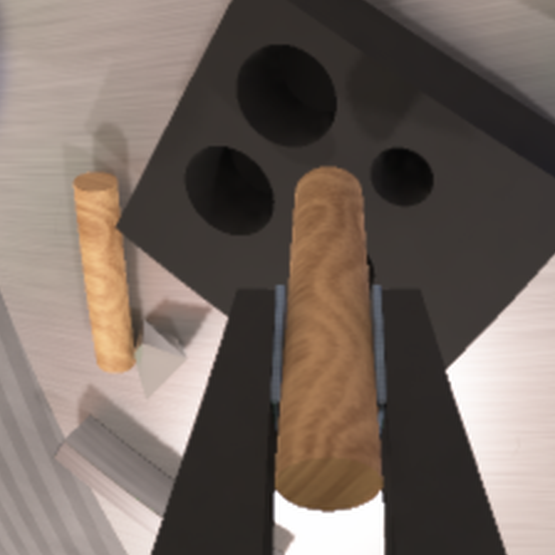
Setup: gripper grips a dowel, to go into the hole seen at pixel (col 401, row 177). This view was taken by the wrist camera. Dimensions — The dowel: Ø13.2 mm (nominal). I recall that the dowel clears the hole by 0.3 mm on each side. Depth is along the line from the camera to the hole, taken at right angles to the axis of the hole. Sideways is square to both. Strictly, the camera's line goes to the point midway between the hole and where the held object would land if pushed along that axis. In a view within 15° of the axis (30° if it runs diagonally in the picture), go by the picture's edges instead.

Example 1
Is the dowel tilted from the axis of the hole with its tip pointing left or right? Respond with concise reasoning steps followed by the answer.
Tip at (328, 194)
50 mm back along its center line: (328, 377)
If it were straight, that would be at (204, 334)
The difference has a component of 123.4 px right
At about 6.91 px/mm, that's 123.4 / 6.91 = 17.9 mm
Its tail end leans asin(17.9 / 50) = 21° that way, so its tip points left
Answer: left
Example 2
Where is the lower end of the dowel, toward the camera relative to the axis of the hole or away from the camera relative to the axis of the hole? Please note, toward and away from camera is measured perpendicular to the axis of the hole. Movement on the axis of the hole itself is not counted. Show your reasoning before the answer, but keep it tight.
Tip at (328, 194), hole at (401, 177)
Gap along the axis ≈ 11.5 mm
Pushed straight in, it lands at (348, 171)
Its miss has a component of 26.2 px away from the camera
Scale that way ≈ 4.07 px/mm
Offset = 26.2 / 4.07 = 6.4 mm
Answer: away
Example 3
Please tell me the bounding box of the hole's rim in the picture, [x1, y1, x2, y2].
[370, 147, 433, 206]
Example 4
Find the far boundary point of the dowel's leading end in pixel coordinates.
(312, 217)
